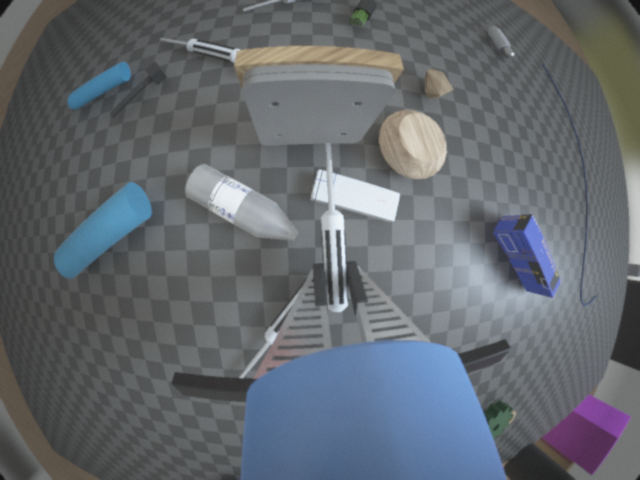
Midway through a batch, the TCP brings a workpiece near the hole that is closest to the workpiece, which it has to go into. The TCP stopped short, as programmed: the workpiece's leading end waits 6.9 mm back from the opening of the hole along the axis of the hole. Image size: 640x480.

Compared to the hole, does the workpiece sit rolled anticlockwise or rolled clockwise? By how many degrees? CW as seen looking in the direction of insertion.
Hard to tell from this view: somewhere between 10.0 degrees clockwise and 67.0 degrees anticlockwise. A closer look or another angle would help.

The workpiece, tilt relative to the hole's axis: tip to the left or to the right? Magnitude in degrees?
0.0 degrees

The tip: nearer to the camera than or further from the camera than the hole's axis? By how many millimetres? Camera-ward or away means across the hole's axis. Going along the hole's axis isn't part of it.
4 mm nearer

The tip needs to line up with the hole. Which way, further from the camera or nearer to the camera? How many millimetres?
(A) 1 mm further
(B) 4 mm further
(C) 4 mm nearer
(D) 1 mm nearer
B
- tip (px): (327, 143)
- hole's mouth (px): (342, 134)
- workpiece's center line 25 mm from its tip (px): (330, 187)
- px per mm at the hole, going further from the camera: 0.7
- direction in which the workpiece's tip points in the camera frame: [-0.06, -1.00, -0.05]
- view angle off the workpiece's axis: 69.0 degrees
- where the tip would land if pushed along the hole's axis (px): (326, 132)
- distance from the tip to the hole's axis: 10 mm
